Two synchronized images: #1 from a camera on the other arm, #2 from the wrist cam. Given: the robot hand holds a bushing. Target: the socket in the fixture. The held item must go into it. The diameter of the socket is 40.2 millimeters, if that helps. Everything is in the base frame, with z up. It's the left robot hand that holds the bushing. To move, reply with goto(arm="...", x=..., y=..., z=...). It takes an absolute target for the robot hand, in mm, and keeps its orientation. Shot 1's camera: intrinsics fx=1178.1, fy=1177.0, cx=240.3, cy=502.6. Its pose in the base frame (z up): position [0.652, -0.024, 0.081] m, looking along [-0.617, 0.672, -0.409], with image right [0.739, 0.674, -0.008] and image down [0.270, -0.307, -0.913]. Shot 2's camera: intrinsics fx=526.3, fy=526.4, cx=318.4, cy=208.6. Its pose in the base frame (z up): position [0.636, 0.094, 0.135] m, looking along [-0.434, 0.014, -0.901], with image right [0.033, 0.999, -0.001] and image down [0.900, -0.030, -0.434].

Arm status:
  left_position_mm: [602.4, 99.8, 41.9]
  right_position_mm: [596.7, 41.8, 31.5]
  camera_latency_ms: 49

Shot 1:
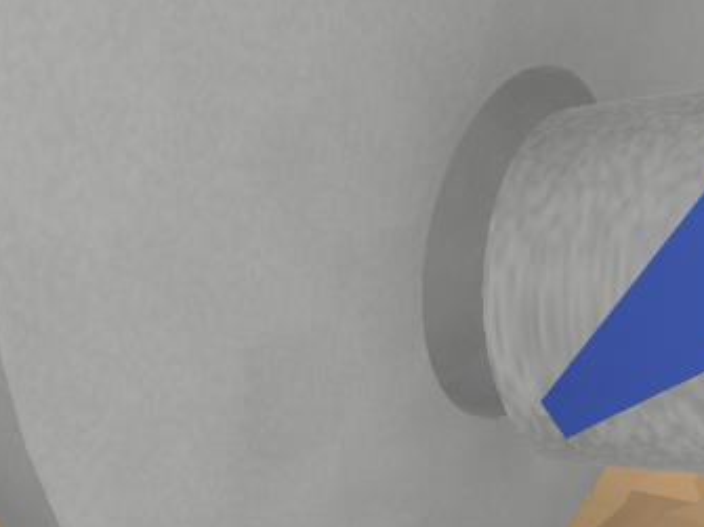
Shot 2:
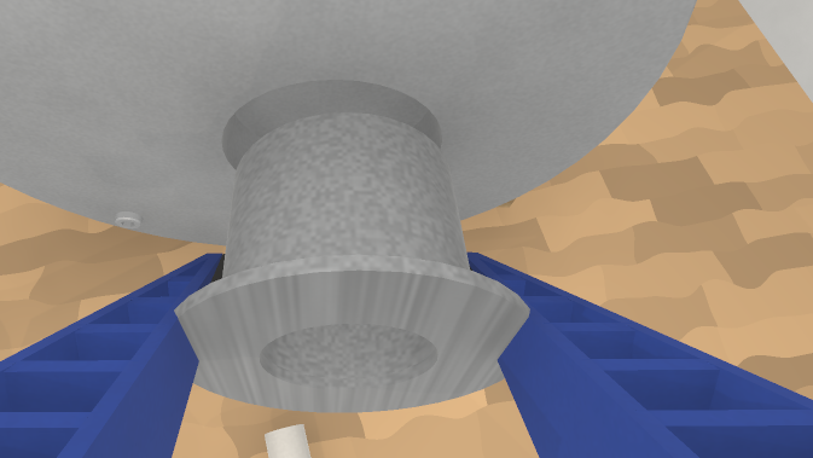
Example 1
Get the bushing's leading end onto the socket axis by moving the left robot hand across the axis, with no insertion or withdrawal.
goto(arm="left", x=602.3, y=97.9, z=45.8)
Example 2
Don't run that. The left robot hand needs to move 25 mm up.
goto(arm="left", x=602.4, y=99.8, z=66.9)
